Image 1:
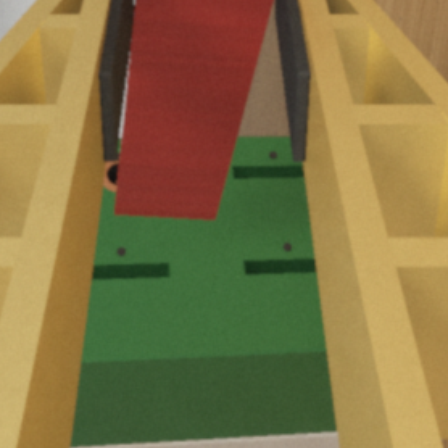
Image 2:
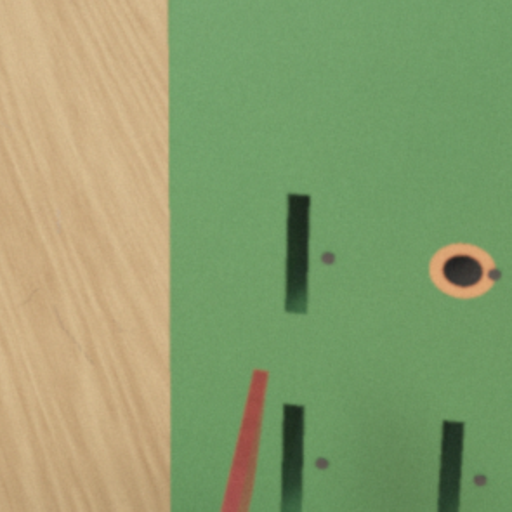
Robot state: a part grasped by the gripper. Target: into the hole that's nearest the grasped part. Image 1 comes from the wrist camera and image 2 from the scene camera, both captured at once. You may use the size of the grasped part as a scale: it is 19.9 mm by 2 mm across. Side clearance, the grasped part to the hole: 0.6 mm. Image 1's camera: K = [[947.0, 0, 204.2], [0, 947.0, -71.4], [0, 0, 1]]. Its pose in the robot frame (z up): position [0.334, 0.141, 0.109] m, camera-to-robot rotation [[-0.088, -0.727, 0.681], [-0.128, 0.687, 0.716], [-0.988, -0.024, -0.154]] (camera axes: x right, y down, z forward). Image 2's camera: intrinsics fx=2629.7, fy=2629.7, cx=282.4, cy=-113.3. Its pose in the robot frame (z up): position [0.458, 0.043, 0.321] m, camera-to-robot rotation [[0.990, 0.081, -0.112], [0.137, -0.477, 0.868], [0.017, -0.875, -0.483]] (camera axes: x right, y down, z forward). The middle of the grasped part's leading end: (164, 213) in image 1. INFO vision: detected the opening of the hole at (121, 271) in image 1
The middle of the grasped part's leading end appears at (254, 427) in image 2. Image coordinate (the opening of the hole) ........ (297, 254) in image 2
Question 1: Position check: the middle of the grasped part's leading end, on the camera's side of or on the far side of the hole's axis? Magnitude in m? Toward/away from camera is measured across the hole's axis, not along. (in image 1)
0.000 m

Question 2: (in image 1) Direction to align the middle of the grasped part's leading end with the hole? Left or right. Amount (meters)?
0.007 m left

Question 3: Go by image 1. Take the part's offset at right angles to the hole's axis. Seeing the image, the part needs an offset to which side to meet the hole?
The left

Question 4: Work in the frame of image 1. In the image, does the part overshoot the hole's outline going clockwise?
Yes.

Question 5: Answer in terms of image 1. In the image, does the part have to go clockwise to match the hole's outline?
No.
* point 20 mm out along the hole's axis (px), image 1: (128, 229)
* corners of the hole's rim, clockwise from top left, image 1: (73, 265), (169, 262), (170, 277), (73, 280)
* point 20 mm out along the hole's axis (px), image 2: (278, 342)
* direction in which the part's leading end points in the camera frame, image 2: [0.14, -0.47, 0.87]
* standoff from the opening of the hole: 0.030 m
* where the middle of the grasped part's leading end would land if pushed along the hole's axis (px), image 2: (284, 289)
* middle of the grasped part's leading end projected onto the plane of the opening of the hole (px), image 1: (151, 278)

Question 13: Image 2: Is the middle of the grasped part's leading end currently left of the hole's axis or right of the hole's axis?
left
